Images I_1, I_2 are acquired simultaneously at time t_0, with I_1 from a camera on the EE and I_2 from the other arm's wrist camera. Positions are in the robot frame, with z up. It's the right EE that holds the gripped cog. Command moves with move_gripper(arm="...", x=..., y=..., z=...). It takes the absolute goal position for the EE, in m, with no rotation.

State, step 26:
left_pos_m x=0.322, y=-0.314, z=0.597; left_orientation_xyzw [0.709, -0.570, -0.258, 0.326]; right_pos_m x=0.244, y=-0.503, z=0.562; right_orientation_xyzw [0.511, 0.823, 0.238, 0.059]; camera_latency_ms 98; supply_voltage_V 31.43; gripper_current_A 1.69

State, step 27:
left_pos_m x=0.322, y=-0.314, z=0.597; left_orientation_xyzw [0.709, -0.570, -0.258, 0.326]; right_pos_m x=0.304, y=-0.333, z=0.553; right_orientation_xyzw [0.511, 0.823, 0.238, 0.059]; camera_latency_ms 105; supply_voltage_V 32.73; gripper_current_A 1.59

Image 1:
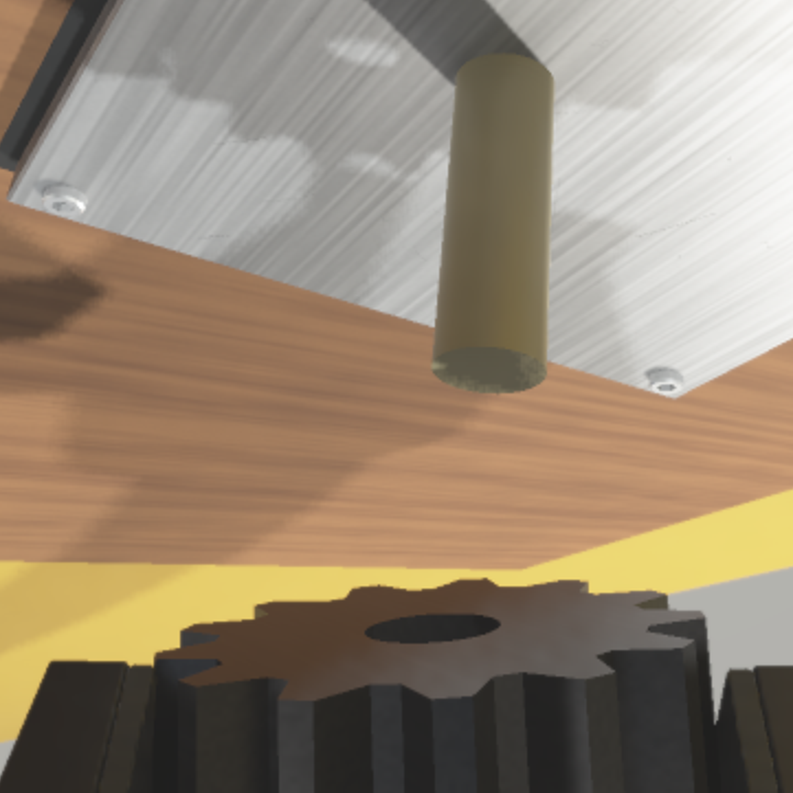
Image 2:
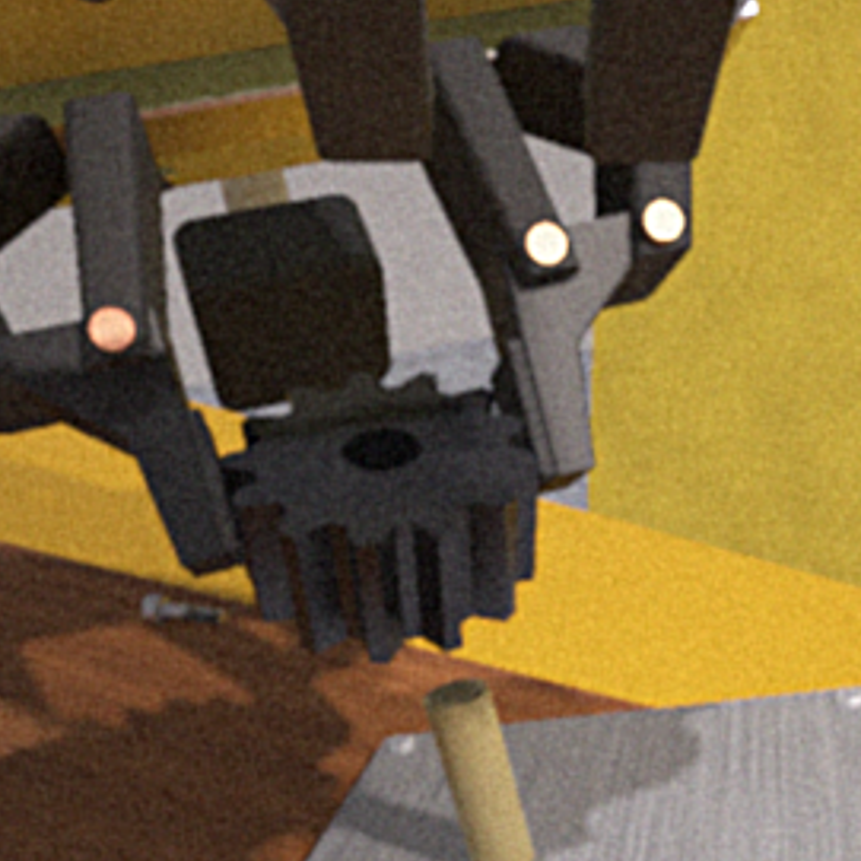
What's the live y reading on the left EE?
-0.314 m
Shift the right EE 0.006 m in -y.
move_gripper(arm="right", x=0.304, y=-0.339, z=0.553)
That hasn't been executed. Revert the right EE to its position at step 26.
move_gripper(arm="right", x=0.244, y=-0.503, z=0.562)
